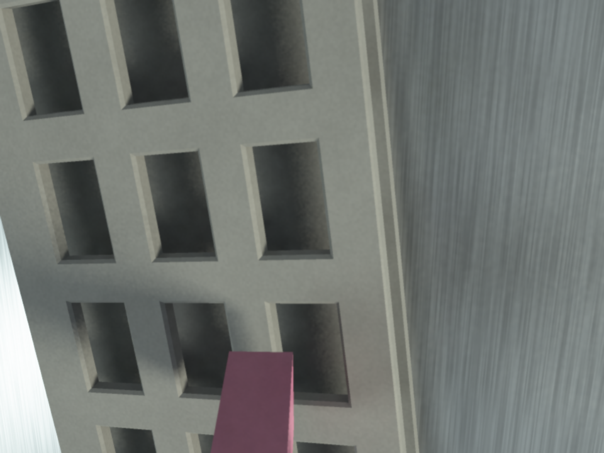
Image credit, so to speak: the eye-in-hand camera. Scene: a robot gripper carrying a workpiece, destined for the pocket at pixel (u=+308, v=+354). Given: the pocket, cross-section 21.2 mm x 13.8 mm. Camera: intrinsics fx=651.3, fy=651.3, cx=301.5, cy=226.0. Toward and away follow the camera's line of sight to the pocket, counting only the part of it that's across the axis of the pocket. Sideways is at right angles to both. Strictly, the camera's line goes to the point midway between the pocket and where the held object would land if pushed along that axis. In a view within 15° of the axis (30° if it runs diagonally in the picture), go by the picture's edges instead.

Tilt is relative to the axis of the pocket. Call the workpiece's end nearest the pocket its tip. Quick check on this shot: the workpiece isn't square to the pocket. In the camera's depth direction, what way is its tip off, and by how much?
Toward the camera, 2°
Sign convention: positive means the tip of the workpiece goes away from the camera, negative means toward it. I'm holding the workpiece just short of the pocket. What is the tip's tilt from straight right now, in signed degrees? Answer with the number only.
-2
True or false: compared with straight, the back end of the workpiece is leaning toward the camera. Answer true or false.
false
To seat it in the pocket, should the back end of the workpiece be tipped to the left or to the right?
left
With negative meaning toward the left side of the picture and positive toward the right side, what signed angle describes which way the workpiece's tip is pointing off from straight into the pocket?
-20°
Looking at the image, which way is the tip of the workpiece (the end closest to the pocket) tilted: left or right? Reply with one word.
left
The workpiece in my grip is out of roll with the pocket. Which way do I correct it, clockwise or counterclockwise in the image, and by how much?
Counterclockwise, by 10°.
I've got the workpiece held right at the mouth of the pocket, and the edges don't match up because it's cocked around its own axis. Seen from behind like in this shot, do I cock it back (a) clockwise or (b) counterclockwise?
b
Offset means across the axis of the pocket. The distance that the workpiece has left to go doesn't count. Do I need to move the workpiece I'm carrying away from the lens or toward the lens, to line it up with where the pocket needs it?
I need to move it toward the lens.
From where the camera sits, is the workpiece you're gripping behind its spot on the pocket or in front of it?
Behind
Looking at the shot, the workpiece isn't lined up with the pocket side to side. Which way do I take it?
Right
